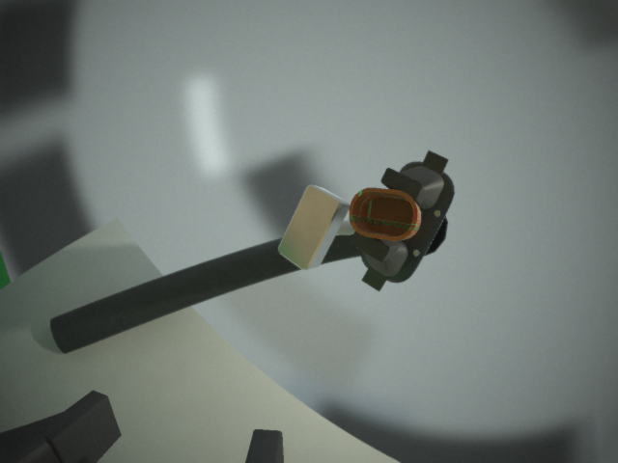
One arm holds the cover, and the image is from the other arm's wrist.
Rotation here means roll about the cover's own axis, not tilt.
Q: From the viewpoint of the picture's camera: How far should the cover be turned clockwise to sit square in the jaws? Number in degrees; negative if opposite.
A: 20
